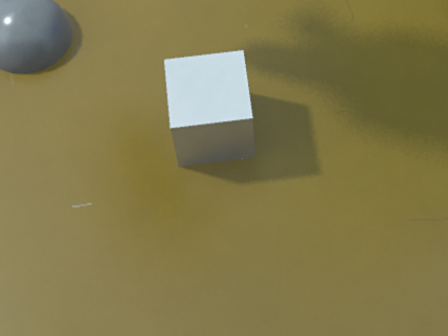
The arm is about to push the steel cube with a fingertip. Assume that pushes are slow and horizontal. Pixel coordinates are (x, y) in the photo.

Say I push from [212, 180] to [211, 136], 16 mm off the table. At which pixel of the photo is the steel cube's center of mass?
[210, 109]

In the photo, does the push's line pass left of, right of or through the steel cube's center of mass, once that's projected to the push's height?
Through it

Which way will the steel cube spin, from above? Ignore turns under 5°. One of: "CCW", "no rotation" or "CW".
no rotation
